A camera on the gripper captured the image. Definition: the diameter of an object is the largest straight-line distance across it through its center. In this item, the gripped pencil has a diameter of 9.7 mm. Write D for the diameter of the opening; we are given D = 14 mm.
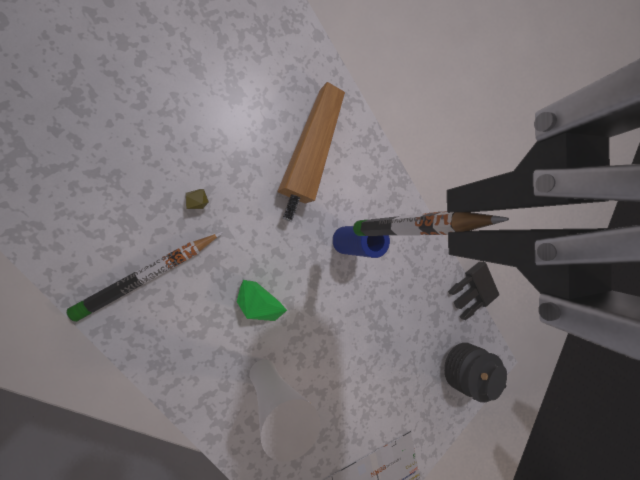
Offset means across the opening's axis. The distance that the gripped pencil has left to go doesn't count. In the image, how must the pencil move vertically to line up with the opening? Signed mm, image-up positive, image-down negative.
-8.5 mm

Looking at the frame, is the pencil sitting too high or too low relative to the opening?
Too high

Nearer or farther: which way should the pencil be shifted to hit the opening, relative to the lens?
Farther

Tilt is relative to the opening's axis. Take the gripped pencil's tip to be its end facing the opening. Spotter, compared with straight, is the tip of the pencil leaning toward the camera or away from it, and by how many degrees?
Away from the camera, 2°

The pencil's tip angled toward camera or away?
away
